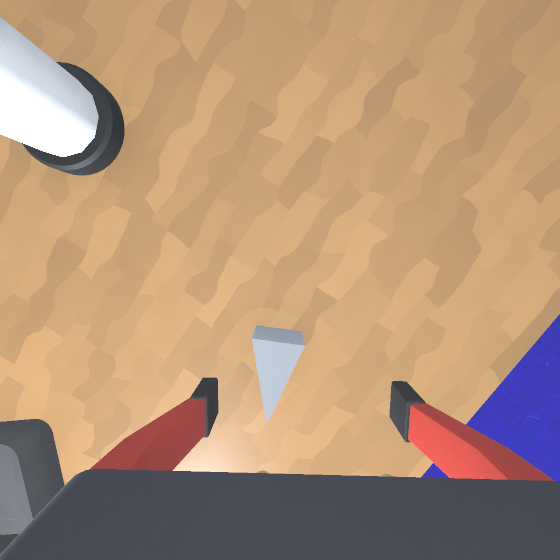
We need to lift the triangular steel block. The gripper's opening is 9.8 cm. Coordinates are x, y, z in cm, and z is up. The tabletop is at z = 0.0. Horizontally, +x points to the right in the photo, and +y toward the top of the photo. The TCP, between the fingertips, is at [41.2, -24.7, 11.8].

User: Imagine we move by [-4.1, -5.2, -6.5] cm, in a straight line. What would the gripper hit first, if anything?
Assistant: Nothing
